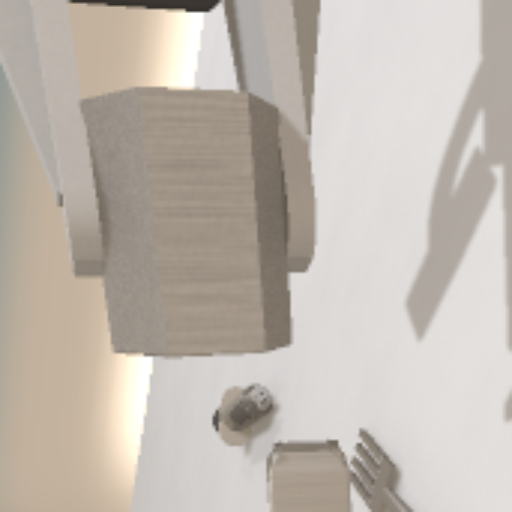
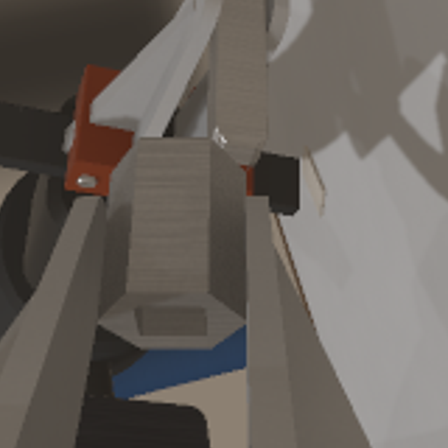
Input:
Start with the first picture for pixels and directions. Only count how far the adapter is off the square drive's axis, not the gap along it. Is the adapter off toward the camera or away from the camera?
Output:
away from the camera
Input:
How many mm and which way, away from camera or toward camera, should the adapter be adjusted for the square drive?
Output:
8.7 mm toward the camera.
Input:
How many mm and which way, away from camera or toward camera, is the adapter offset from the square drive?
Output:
8.7 mm away from the camera.
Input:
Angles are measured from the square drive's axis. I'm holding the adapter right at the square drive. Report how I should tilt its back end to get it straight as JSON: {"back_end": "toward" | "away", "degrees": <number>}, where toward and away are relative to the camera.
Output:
{"back_end": "toward", "degrees": 1.6}
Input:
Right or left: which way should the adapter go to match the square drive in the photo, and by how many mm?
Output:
Right, 11.0 mm
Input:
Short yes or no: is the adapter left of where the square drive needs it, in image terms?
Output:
Yes
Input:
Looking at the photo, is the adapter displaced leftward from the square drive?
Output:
Yes
